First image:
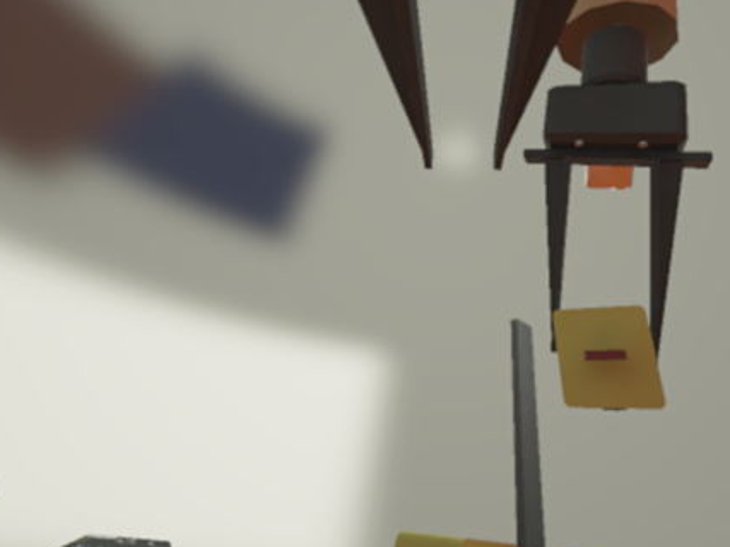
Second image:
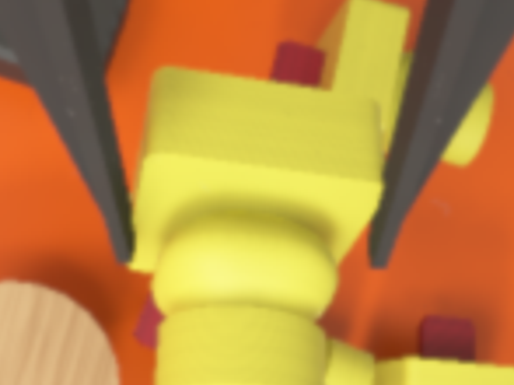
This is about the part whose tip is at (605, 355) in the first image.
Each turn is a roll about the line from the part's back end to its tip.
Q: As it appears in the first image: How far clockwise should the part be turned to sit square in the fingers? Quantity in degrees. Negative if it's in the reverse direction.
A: 12

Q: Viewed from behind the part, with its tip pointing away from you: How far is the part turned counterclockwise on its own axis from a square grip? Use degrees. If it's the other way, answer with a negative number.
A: -12

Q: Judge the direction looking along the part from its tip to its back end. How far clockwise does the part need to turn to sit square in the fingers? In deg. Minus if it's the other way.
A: 12

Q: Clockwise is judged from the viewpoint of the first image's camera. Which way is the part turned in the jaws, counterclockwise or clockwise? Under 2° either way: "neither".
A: Counterclockwise
